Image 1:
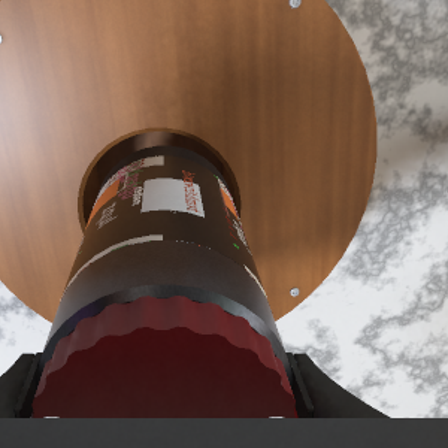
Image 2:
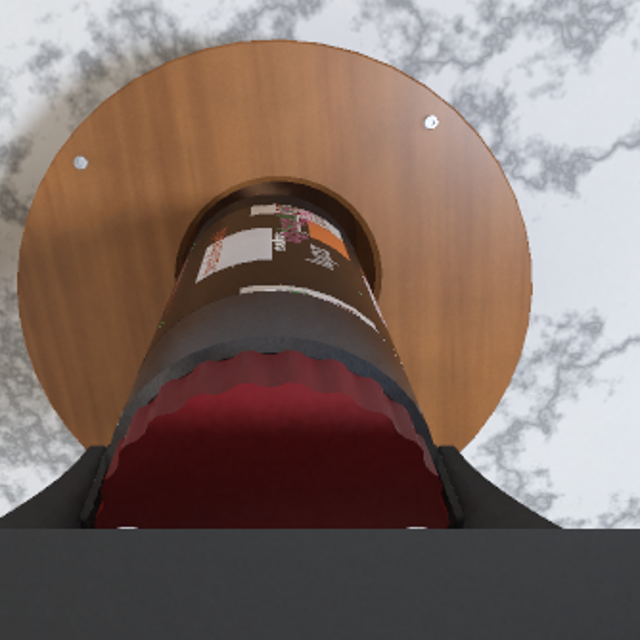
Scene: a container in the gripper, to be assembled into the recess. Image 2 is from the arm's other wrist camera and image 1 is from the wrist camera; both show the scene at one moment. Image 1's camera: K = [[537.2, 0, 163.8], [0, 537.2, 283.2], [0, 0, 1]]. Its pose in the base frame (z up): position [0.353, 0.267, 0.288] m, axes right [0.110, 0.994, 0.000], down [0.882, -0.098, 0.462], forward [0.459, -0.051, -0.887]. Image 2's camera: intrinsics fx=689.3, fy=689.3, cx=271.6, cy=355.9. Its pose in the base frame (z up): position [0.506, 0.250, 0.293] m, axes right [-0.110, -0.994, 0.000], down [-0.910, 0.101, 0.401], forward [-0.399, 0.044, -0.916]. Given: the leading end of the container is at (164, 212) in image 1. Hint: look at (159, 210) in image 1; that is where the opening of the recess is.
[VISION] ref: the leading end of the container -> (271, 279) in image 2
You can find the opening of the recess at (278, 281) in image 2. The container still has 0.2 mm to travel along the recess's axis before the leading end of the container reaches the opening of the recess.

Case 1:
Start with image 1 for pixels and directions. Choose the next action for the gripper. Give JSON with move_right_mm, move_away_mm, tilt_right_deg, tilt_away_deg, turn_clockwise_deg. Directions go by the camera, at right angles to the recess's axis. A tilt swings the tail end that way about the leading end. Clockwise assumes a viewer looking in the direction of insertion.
{"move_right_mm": -2.3, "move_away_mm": -0.7, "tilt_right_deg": 0, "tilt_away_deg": 0, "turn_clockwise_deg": 0}
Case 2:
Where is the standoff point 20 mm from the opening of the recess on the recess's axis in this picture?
(158, 227)
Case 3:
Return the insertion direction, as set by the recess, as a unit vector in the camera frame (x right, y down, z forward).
[0.00, -0.46, 0.89]
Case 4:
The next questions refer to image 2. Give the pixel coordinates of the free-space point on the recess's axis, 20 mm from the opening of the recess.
(278, 300)
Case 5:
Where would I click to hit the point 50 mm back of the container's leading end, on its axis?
(271, 333)
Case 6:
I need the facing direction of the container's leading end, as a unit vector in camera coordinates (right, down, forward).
[0.00, -0.40, 0.92]
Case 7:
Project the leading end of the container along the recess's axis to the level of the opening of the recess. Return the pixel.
(271, 279)
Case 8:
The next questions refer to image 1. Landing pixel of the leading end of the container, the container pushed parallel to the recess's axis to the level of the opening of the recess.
(164, 212)
